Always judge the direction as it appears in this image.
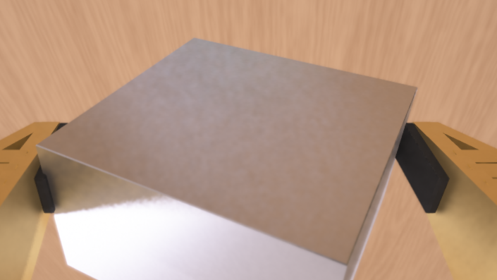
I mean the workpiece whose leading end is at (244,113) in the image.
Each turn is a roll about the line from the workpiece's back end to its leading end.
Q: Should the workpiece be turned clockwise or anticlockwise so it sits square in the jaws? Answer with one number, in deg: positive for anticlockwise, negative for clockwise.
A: 29
